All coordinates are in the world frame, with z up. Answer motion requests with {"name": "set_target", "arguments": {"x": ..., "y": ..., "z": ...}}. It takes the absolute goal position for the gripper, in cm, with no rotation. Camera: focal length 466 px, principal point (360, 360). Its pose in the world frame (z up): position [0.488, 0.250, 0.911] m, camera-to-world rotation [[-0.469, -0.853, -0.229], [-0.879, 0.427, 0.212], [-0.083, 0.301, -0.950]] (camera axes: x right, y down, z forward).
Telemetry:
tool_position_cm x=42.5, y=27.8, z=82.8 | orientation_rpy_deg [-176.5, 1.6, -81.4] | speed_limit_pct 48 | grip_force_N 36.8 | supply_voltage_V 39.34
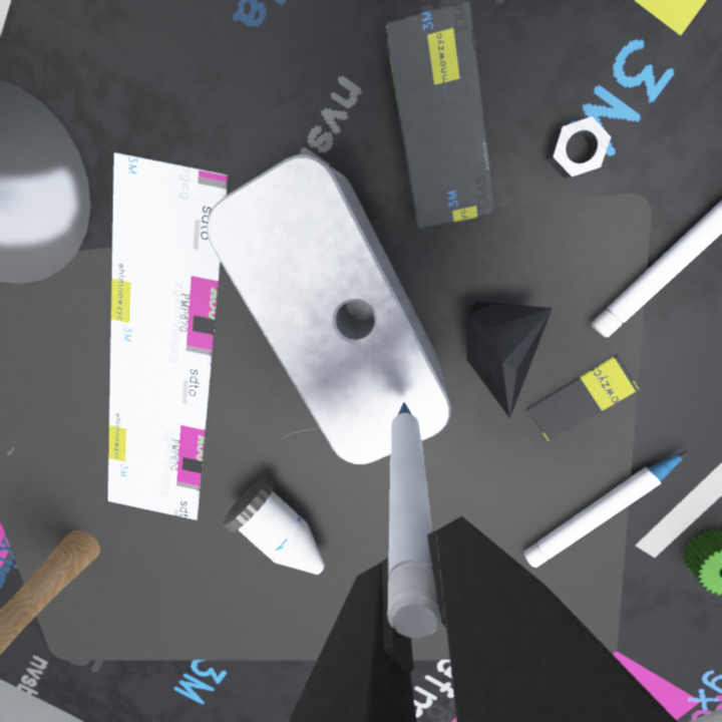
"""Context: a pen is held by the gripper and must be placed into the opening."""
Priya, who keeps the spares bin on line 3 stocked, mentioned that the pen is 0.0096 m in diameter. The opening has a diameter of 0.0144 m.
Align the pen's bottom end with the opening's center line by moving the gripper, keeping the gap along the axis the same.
{"name": "set_target", "arguments": {"x": 46.0, "y": 28.0, "z": 82.8}}
